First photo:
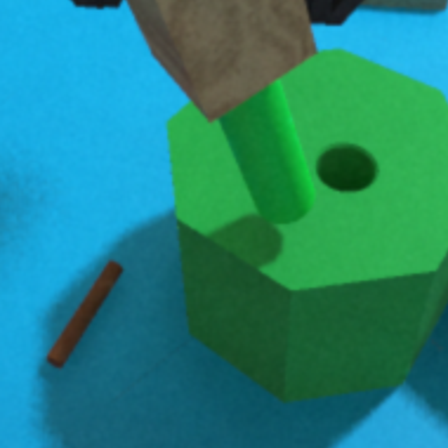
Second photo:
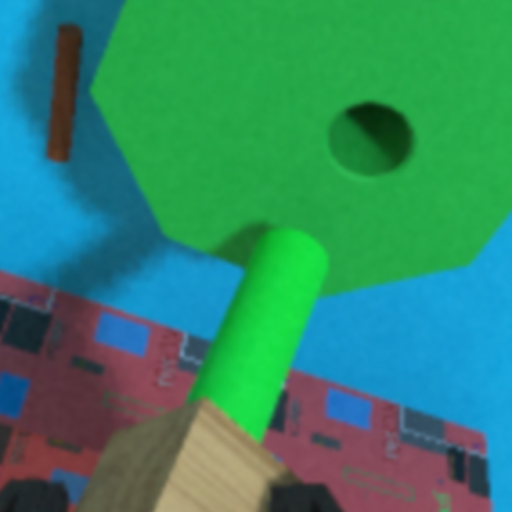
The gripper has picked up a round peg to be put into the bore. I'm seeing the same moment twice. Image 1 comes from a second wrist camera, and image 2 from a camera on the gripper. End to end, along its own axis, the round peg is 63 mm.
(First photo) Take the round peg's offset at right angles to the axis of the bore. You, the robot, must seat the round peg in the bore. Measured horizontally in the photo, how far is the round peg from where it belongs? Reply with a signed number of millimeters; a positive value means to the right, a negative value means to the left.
-11.1 mm
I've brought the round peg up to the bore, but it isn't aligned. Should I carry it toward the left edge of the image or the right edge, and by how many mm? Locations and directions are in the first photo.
The right edge, 11.1 mm
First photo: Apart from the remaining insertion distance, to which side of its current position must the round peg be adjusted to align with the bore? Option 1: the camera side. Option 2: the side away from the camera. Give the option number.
2
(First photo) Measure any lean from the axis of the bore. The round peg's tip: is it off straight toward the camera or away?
Away, by 7°.
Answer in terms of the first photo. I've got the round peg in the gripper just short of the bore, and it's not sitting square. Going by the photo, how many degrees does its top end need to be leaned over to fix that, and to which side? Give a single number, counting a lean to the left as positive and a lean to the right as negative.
-13°
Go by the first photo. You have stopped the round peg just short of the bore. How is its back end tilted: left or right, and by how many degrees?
Left, 13°
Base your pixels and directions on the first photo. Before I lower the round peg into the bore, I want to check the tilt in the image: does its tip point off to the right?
Yes
